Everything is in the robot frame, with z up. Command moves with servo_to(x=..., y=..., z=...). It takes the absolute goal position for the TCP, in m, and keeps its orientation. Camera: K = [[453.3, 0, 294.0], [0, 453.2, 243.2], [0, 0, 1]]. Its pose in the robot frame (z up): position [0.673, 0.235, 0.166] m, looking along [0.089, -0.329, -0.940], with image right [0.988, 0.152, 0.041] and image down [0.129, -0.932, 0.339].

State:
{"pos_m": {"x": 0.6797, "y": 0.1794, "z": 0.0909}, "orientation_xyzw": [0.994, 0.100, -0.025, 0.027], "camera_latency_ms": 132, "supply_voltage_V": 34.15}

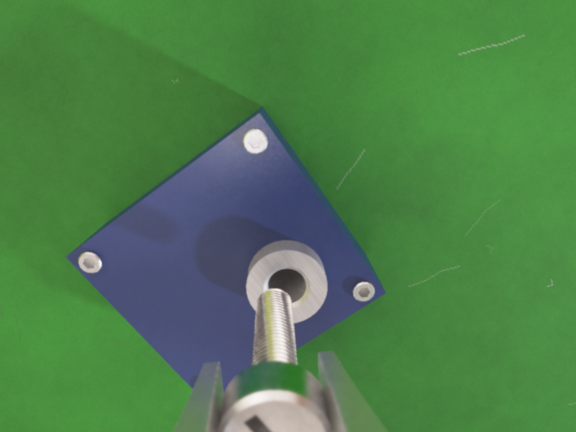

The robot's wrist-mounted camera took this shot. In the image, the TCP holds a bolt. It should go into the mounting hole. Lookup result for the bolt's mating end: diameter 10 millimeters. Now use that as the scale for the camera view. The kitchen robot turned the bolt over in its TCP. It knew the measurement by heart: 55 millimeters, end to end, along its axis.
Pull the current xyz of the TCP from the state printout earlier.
{"x": 0.6797, "y": 0.1794, "z": 0.0909}
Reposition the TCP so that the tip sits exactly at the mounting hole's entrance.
servo_to(x=0.6833, y=0.1804, z=0.0818)
